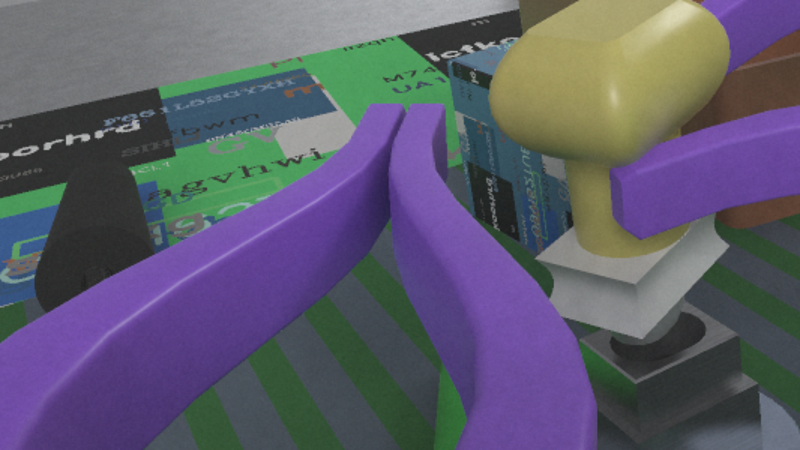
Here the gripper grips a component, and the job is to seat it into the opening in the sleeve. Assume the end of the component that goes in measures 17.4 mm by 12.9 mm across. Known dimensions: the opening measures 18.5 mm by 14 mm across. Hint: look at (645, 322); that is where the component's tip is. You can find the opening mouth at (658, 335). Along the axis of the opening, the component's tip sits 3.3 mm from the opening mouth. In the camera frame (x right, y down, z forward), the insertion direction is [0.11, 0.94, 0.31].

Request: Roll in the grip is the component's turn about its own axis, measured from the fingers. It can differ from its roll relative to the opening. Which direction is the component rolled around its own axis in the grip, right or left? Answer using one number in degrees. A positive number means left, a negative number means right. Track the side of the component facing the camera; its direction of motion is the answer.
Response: -30
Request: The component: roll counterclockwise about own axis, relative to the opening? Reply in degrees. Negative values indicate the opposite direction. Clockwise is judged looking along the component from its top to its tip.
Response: +23
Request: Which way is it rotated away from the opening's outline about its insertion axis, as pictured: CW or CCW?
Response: CCW
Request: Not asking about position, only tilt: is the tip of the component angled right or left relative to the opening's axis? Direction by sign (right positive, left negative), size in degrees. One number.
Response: +1
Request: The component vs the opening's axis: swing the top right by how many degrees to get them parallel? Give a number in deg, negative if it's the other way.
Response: +1
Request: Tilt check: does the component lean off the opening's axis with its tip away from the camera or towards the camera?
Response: Away
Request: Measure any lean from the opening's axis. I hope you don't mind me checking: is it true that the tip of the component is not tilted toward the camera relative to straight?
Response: Yes
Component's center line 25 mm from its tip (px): (629, 201)
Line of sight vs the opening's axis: 58°
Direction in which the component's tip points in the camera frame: [0.13, 0.92, 0.36]
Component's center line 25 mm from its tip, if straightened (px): (632, 197)
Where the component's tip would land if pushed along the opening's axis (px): (646, 338)
